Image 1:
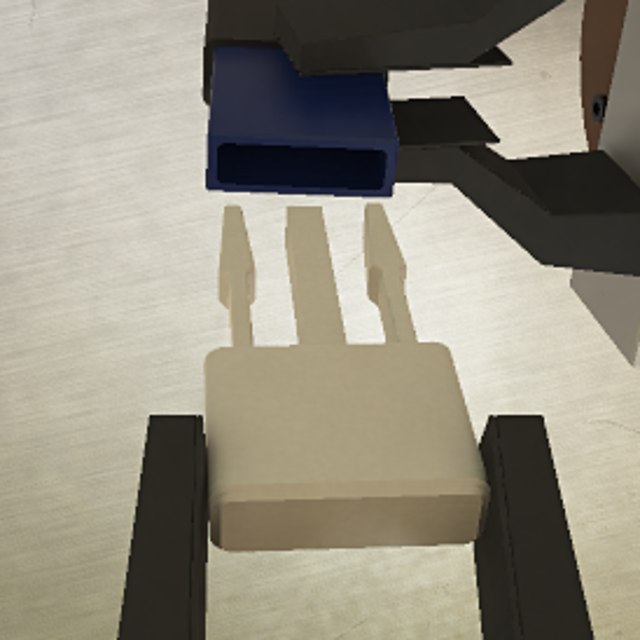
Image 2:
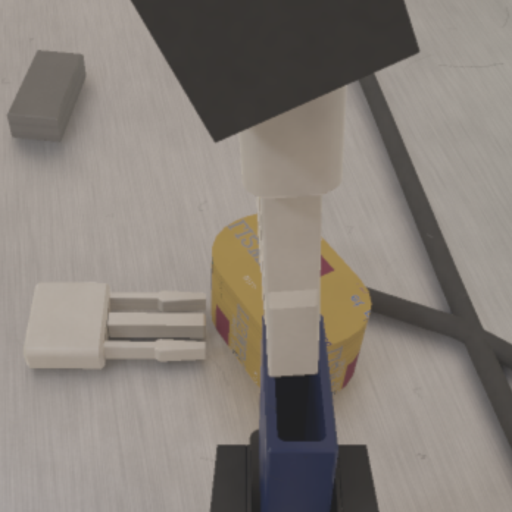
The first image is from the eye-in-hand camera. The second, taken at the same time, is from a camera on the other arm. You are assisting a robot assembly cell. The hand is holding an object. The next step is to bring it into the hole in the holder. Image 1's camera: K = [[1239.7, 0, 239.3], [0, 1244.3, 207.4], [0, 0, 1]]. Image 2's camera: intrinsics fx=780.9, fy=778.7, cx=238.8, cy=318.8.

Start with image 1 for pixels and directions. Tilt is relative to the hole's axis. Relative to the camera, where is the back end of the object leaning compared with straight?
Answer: Away from the camera
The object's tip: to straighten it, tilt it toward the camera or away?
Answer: Away, by 3.7°.
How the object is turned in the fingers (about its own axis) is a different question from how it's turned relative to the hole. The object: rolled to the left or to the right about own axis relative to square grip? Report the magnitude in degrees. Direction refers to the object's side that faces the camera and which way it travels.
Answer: right, 1.1 degrees
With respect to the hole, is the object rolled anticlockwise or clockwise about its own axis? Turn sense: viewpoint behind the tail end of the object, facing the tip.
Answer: anticlockwise
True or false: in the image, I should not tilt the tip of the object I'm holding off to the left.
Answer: True
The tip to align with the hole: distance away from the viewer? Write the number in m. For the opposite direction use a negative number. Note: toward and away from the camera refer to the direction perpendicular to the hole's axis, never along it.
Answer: -0.0018
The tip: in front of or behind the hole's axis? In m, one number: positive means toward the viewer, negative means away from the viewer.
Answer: -0.0018
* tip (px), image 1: [302, 223]
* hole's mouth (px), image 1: [301, 167]
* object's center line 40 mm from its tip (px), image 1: [341, 466]
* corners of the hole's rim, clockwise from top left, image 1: [217, 142], [388, 150], [383, 190], [216, 183]
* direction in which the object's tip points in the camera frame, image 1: [-0.05, -0.56, 0.83]
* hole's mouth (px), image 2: [297, 375]
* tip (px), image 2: [286, 313]
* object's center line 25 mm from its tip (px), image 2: [283, 134]
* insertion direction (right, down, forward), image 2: [0.00, 0.73, 0.68]
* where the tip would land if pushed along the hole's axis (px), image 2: [283, 374]
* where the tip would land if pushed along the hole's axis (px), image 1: [300, 179]
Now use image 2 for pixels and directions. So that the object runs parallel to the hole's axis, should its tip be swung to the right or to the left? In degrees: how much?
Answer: left, 2.9 degrees
